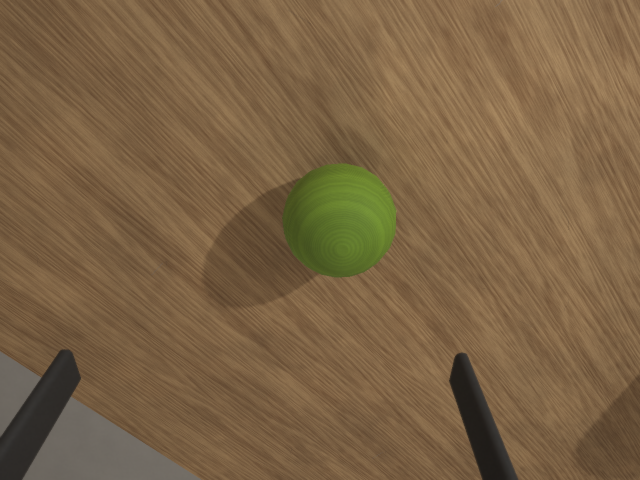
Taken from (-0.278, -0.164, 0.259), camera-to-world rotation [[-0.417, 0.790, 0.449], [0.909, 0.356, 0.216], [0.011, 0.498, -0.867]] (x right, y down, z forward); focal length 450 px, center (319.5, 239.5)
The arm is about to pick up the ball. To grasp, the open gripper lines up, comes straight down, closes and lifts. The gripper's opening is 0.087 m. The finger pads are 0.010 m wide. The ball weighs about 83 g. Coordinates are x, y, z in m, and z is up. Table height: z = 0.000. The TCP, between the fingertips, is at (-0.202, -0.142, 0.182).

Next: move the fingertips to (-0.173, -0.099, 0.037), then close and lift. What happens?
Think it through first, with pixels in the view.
Open fingertips: (265, 230) and (419, 232)
Their height above the table: 0.037 m
Way in: clear.
The fingers overlap it by 0.027 m from their tips.
Width at the pads: 0.062 m
Once gripped, the pads press on it about 10° from head-on.
Weight: about 83 g
Center of mass: (339, 220), 0.004 m horizontally from the middle of where it's gripped
The pads can hold that.
Answer: It's held firmly, and lifts cleanly.
